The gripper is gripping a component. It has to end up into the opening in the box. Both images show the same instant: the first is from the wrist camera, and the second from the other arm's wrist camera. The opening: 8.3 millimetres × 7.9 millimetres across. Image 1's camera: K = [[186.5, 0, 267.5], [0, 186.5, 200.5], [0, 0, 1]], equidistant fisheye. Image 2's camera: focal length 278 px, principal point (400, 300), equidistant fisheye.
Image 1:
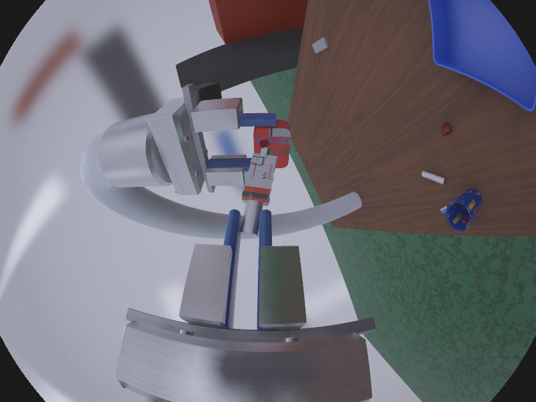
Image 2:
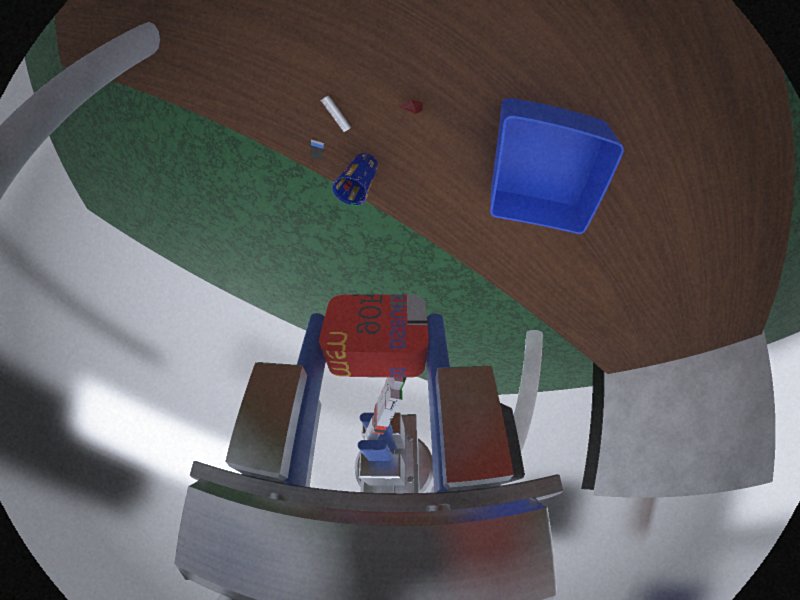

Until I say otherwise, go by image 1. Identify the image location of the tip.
(266, 150)
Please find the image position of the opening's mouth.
(264, 143)
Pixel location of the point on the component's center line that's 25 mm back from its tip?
(259, 181)
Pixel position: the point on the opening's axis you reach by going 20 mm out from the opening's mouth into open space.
(264, 159)
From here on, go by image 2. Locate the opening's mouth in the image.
(390, 359)
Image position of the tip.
(399, 376)
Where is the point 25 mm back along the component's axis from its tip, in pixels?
(385, 407)
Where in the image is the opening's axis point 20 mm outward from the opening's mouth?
(391, 384)
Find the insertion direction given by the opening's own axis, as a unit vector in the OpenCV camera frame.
[0.00, -0.73, -0.69]
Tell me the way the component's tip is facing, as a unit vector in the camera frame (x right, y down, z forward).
[0.29, -0.80, -0.53]
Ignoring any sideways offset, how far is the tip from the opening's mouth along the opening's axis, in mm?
14.9 mm
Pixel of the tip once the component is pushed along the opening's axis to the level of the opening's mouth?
(399, 356)
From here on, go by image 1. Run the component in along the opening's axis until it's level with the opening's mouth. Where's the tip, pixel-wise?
(266, 139)
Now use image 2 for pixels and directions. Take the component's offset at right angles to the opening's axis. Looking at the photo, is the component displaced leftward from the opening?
No
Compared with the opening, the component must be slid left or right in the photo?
Left
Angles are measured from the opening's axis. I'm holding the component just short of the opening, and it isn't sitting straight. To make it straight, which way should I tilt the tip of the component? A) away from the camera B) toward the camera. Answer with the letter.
B
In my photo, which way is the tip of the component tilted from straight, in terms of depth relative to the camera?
Away from the camera
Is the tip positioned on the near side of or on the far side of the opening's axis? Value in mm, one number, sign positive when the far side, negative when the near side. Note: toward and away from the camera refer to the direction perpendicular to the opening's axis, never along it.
1.0
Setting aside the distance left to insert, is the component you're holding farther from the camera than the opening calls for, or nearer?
Farther
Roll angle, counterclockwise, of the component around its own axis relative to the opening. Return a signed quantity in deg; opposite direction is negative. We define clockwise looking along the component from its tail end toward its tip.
0
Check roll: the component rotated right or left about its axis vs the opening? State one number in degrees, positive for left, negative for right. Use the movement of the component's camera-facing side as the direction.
0
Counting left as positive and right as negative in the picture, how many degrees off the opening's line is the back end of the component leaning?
17°
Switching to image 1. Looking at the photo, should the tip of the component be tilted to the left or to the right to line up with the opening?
To the left.
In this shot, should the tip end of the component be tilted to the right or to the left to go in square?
It should be tilted to the left.
